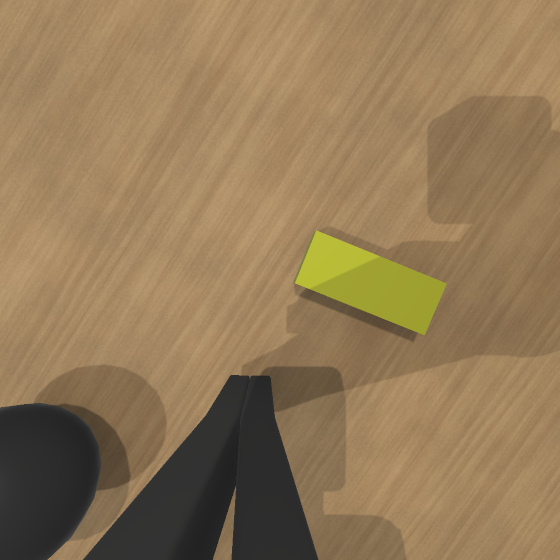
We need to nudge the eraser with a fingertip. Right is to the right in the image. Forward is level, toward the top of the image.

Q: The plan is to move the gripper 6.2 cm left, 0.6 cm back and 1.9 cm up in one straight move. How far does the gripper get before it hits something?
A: About 4.6 cm
